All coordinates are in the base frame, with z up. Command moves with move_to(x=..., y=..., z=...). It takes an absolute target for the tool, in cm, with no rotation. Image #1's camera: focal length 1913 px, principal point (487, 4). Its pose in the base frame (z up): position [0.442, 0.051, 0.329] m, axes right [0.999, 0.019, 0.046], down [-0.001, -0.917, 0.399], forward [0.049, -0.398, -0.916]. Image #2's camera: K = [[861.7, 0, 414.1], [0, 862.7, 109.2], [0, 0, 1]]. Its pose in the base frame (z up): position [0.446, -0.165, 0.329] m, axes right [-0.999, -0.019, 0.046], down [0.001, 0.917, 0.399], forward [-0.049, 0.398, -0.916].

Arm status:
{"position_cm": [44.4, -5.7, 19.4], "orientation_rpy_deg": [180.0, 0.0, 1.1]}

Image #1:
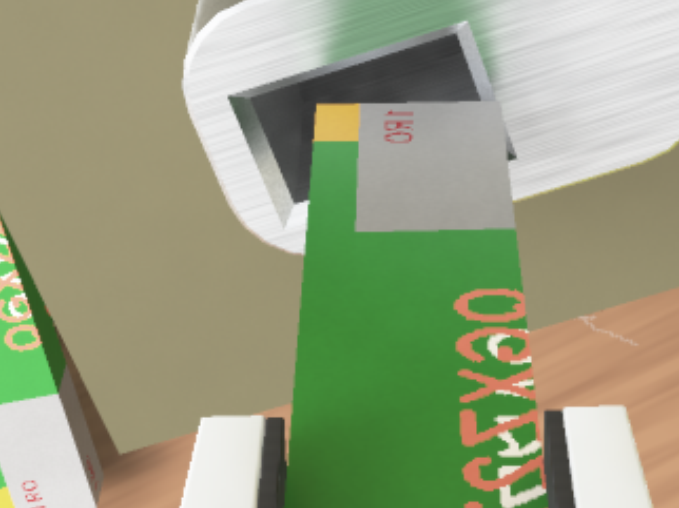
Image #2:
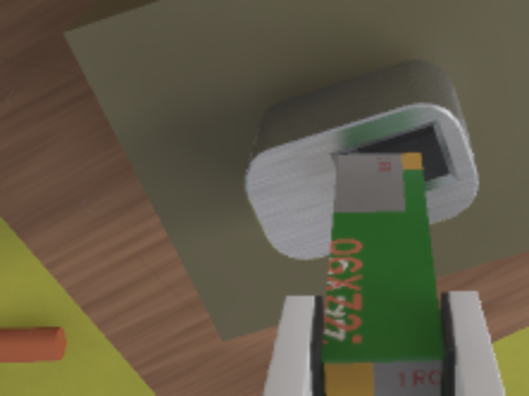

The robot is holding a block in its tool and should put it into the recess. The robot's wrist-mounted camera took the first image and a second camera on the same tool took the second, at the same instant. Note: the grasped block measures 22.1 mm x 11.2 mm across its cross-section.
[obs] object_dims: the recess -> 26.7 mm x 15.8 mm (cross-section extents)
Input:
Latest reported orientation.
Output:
[180.0, 0.0, 1.1]
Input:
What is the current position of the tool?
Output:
[44.4, -5.7, 19.4]
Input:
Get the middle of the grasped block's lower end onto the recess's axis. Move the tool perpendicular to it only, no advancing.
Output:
move_to(x=44.0, y=-5.7, z=19.4)
